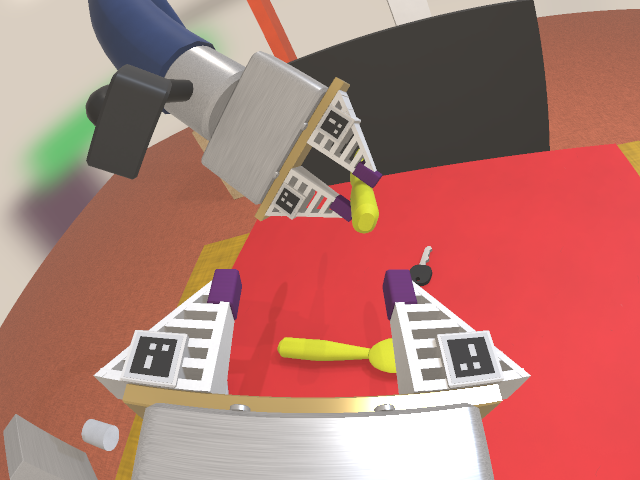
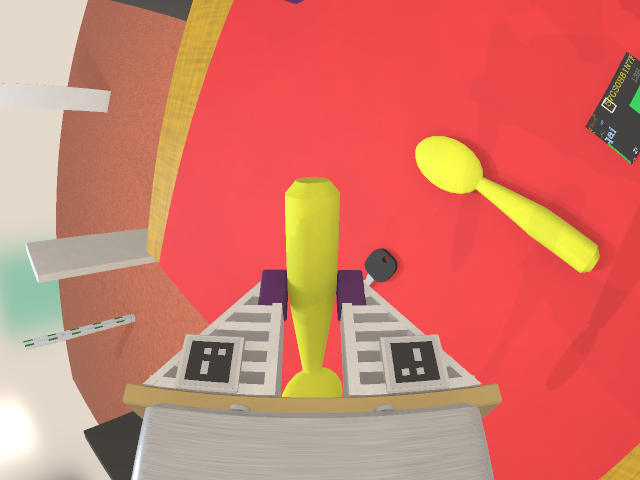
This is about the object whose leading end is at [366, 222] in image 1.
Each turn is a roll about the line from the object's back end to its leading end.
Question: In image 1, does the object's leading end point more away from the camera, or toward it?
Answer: Toward
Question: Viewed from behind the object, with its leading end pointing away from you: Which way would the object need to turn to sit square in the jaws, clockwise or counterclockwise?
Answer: Counterclockwise
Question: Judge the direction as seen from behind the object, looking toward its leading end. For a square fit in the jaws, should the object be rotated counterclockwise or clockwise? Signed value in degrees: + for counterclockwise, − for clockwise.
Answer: +16.4
